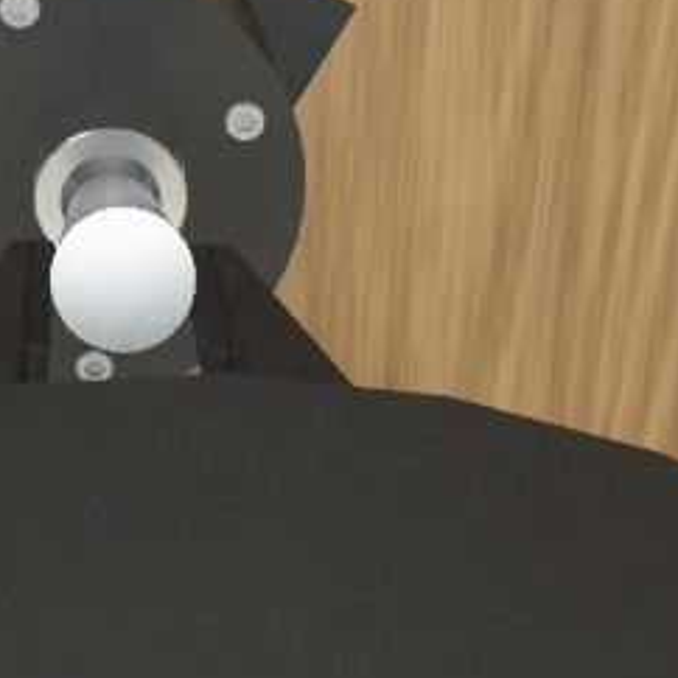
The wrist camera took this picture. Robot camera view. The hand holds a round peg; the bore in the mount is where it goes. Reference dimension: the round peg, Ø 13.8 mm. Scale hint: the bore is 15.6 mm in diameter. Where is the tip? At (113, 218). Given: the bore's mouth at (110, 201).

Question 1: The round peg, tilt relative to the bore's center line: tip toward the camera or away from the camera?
Away
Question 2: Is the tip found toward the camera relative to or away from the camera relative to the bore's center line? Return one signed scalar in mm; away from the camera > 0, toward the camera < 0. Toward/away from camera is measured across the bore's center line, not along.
1
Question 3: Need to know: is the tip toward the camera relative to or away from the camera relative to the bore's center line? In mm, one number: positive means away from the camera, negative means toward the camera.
1
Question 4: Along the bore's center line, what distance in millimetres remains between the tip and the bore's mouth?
5 mm
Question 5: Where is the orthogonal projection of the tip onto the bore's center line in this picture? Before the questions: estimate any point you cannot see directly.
(111, 213)
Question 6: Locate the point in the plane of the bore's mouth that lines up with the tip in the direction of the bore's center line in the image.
(112, 205)
